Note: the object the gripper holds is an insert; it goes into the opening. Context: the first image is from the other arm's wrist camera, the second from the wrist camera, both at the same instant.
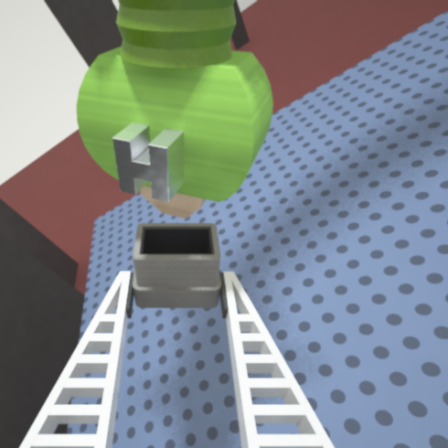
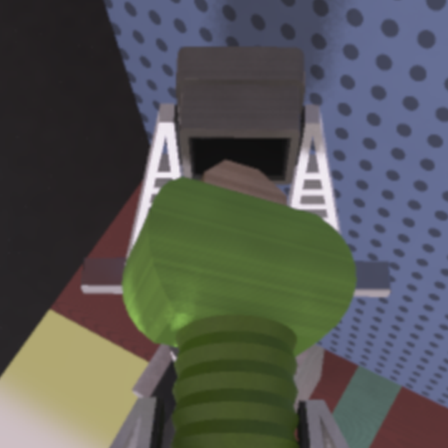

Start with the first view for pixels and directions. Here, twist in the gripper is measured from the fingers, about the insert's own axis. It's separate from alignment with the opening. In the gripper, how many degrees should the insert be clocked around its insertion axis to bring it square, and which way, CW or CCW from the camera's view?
22° CCW
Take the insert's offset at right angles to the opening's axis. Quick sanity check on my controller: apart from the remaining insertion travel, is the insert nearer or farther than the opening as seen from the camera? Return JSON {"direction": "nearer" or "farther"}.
{"direction": "farther"}
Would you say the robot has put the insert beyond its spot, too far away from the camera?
Yes
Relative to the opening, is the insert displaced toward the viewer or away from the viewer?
Away from the viewer
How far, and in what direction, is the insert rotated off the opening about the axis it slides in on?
22 degrees clockwise
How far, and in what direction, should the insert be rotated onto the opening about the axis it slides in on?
22 degrees counterclockwise
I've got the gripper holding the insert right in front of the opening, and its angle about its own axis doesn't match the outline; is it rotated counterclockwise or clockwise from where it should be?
It's rotated 22° clockwise from where it should be.
